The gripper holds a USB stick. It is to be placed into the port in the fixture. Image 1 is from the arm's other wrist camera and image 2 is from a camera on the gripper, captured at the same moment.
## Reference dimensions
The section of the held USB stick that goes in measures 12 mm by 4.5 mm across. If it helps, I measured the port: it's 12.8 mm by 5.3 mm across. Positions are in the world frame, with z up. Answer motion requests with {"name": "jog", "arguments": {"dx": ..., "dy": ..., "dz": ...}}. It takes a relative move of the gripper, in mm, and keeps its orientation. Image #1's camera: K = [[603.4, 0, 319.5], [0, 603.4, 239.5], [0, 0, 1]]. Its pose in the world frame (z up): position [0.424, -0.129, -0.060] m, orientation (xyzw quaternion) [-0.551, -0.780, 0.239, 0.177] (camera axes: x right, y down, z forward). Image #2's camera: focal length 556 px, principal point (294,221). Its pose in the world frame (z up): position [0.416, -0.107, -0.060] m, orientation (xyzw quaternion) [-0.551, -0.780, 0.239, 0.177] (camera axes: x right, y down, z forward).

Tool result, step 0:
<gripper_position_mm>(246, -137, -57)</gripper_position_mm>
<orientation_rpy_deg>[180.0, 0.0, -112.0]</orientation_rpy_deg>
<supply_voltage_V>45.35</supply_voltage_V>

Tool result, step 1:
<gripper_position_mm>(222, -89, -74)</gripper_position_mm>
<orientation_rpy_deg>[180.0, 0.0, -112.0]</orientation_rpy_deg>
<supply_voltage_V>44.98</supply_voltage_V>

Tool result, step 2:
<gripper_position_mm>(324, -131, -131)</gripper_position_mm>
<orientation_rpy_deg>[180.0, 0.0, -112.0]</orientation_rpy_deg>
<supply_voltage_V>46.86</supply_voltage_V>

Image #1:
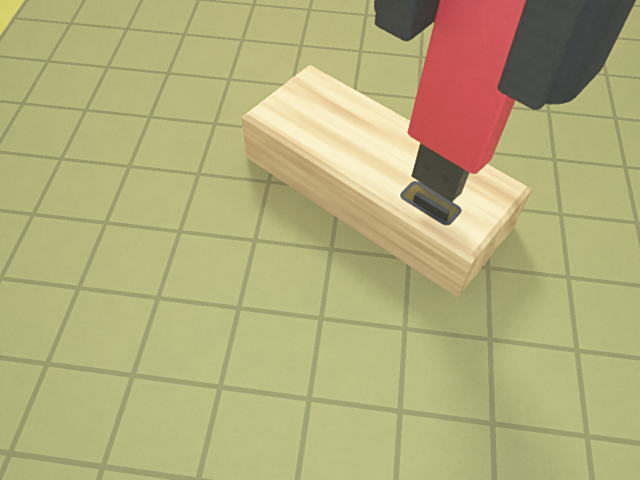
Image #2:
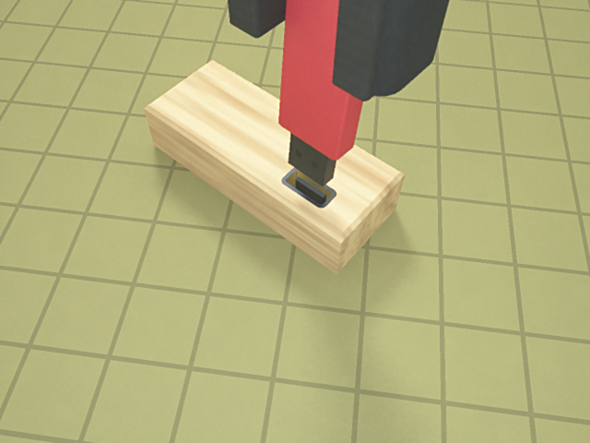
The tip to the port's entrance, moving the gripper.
{"name": "jog", "arguments": {"dx": 0, "dy": 0, "dz": -7}}
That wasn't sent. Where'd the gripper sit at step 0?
(246, -137, -57)
